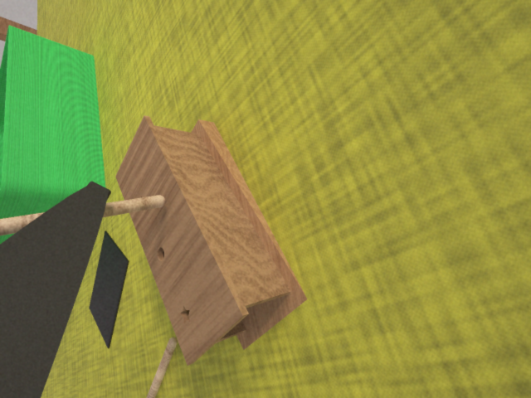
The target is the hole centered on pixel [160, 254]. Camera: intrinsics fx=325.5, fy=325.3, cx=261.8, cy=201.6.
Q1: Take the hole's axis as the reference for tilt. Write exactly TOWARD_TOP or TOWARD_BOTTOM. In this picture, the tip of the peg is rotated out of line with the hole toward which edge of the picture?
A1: TOWARD_TOP
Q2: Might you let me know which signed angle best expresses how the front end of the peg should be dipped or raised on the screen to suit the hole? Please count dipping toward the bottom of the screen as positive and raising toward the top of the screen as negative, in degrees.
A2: +8.9°
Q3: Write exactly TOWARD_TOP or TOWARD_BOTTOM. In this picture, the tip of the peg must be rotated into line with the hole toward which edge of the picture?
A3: TOWARD_BOTTOM
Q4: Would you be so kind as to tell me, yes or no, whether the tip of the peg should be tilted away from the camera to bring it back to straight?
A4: Yes
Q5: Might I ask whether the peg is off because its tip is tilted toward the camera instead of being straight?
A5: Yes
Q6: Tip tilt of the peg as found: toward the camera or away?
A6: As found, the tip is tilted 7.4° toward the camera.
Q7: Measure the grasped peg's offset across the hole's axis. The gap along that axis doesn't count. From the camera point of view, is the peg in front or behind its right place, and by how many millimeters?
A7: In front, 8.1 mm
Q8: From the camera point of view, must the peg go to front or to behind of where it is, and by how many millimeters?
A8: To behind, 8.1 mm
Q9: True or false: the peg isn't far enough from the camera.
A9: True
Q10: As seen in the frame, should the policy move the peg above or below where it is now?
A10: Below
